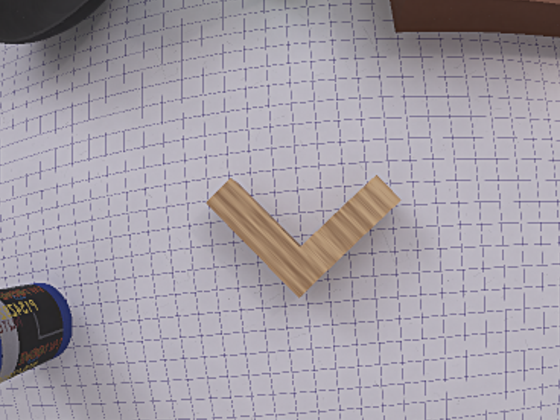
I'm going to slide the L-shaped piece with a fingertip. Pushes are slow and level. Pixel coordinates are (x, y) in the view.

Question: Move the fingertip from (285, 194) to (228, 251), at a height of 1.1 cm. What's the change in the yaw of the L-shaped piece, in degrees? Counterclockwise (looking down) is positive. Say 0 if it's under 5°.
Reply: 43
